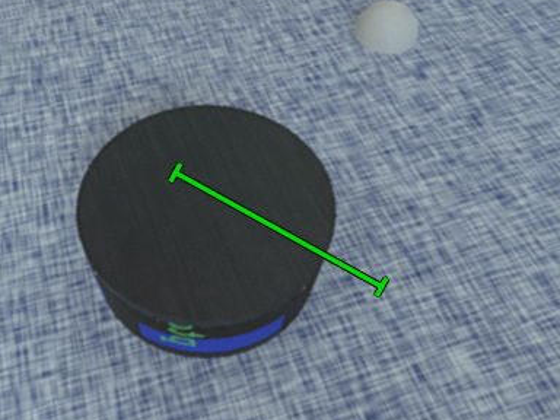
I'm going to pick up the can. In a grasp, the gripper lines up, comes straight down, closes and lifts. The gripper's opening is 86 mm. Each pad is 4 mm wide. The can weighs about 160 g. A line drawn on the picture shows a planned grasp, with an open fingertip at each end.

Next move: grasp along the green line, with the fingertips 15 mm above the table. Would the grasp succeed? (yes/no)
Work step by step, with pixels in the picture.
Open fingertips: (175, 172) and (381, 286)
Way in: a finger hits the can at (167, 141).
Answer: no
